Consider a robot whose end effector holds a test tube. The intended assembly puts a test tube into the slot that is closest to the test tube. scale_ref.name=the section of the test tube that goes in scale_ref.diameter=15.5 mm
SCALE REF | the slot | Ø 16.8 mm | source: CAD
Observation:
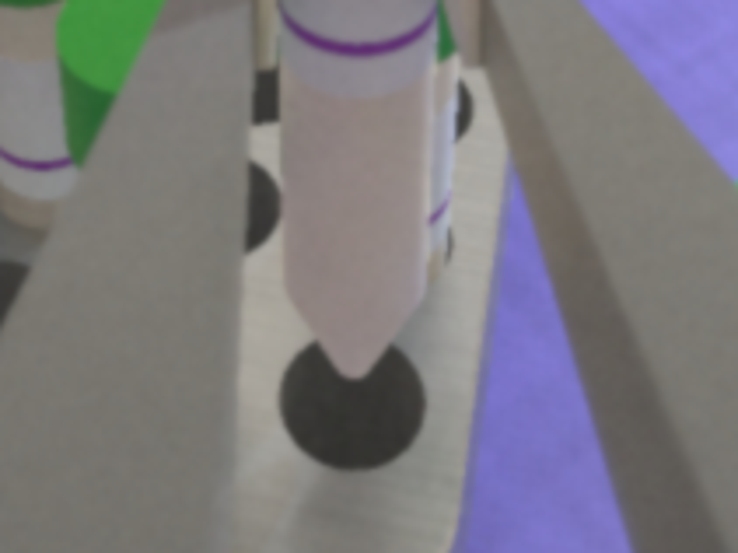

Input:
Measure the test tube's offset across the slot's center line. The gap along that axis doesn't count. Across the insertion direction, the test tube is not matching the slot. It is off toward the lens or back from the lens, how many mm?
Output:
Toward the lens, 1.0 mm.

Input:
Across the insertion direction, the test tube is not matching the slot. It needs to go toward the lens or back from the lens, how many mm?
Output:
Back from the lens, 1.0 mm.

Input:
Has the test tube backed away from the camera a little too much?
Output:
No

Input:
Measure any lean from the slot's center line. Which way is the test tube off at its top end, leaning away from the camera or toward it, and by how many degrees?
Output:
Away from the camera, 2.2°
